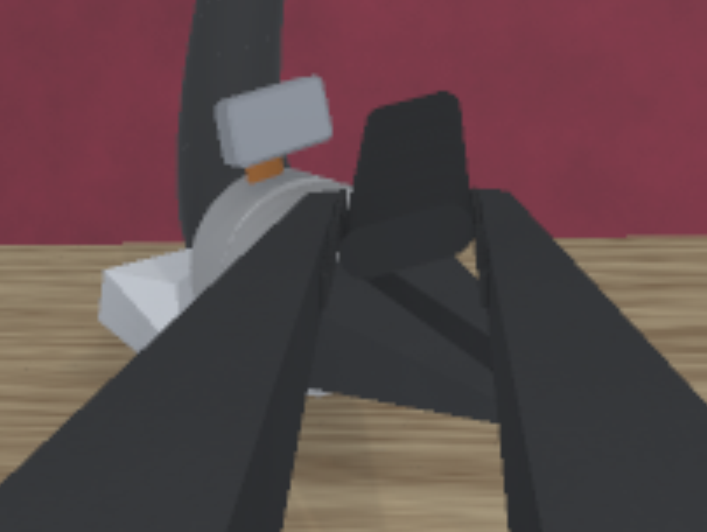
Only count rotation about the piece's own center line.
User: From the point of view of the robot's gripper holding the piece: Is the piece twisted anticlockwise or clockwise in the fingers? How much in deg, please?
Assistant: 14° anticlockwise
